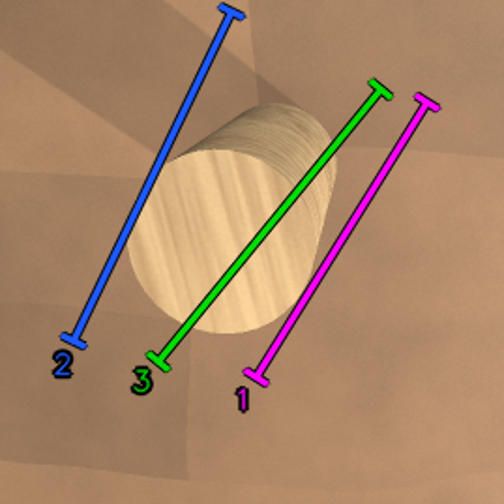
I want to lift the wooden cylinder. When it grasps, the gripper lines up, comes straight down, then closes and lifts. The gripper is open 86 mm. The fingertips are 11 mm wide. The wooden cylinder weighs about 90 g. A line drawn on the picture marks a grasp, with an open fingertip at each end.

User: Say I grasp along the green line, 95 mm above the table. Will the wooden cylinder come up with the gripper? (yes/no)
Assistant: yes
